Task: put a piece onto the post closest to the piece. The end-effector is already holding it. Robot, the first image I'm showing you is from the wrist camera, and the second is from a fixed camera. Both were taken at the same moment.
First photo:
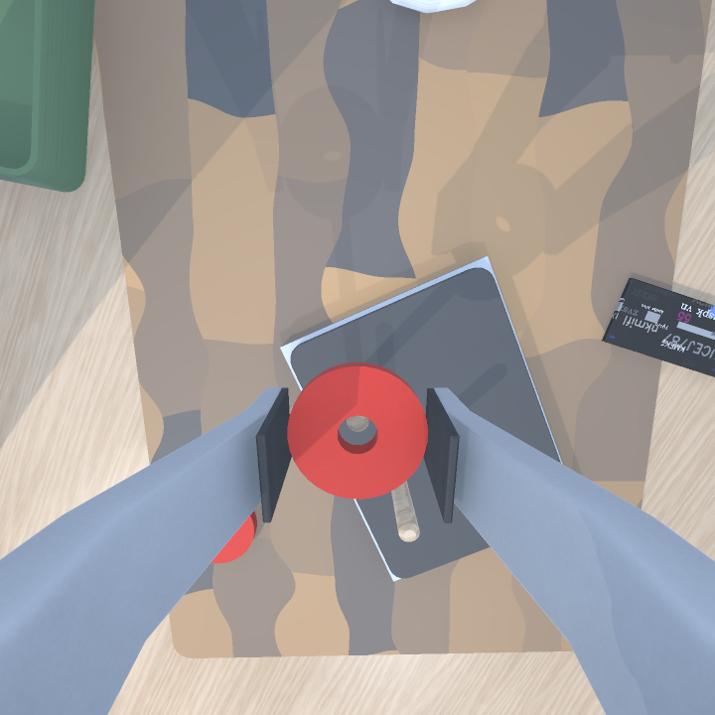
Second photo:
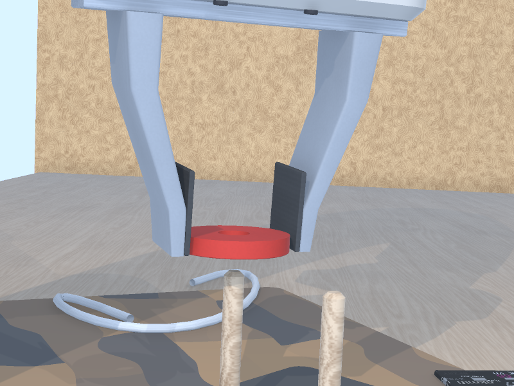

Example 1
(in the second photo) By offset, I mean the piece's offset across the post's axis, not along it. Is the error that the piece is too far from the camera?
Yes
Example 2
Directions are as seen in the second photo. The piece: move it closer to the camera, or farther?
Closer
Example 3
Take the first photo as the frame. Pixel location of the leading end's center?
(357, 427)
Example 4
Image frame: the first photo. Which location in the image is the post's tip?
(357, 422)
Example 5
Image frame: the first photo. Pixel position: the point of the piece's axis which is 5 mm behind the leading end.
(357, 433)
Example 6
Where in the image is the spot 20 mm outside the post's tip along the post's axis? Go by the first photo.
(358, 448)
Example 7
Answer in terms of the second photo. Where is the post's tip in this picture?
(234, 270)
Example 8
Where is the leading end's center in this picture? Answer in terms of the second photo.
(233, 250)
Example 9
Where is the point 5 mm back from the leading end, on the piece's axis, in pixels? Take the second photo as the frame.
(233, 236)
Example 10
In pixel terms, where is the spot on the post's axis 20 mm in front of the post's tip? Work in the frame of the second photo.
(236, 217)
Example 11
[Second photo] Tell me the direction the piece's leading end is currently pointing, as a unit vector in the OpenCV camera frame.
[-0.04, 1.00, 0.09]
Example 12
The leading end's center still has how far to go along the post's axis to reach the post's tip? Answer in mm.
7.6 mm
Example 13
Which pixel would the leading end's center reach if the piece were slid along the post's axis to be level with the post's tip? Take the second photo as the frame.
(232, 270)
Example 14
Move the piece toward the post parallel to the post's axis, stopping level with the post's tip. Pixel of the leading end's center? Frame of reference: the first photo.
(357, 418)
